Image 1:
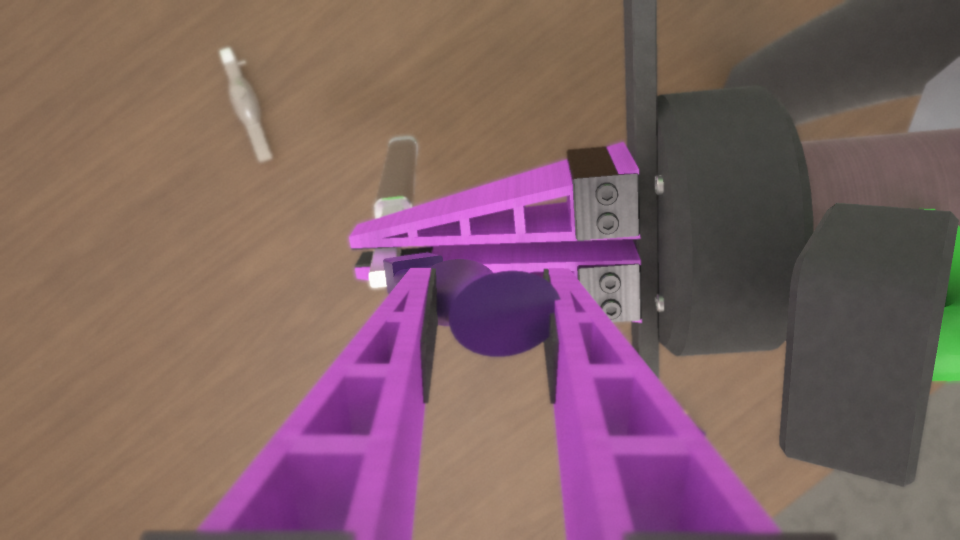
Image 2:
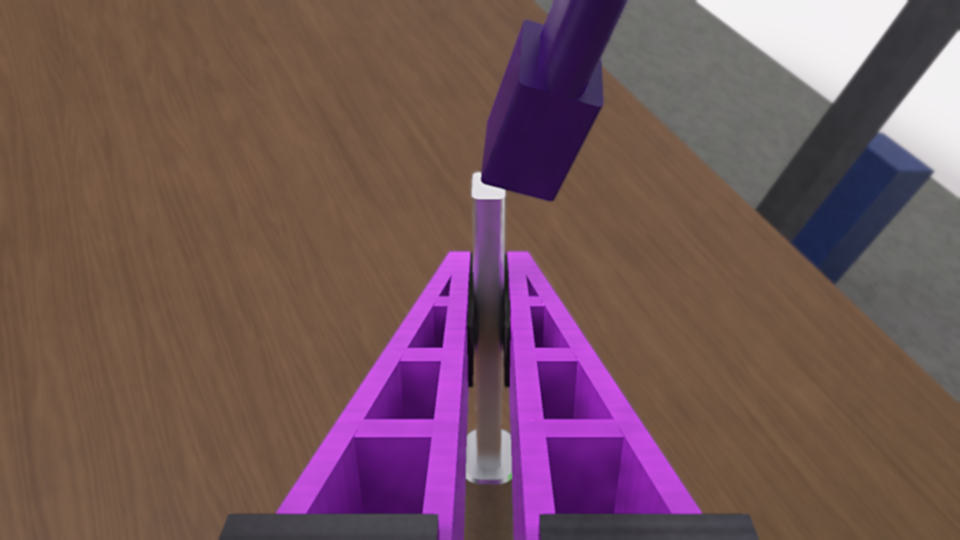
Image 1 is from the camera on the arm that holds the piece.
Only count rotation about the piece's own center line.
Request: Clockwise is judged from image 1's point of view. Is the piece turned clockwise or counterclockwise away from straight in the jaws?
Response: counterclockwise
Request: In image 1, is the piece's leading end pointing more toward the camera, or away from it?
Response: away
